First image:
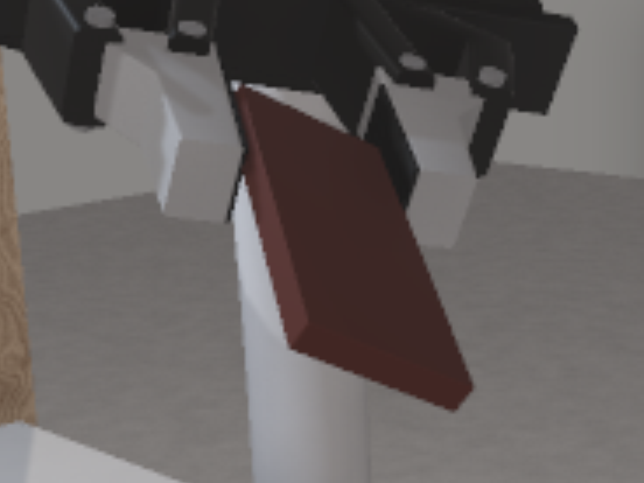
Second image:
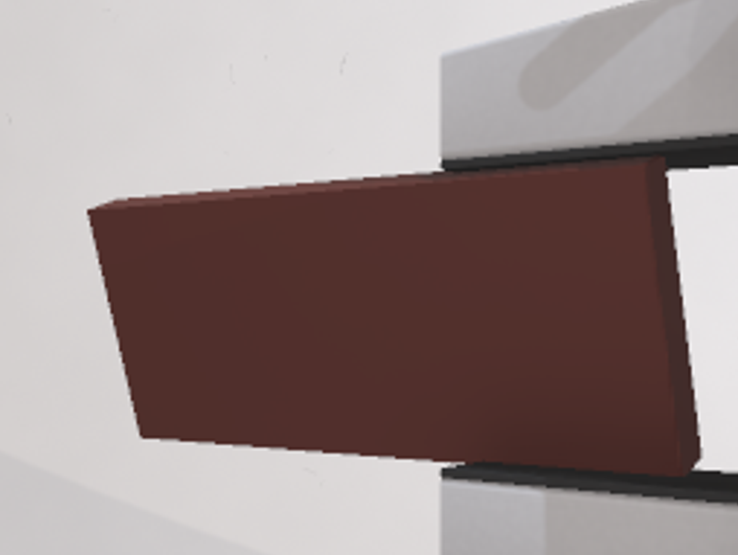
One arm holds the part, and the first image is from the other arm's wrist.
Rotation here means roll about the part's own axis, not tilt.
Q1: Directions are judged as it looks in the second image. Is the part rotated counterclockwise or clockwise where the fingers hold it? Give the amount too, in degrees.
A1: counterclockwise, 18°
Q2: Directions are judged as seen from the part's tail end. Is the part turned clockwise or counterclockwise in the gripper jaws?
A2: counterclockwise
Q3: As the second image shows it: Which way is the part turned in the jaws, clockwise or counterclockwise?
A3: counterclockwise
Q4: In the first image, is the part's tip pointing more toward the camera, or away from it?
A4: toward
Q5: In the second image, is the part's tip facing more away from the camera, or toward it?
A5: away
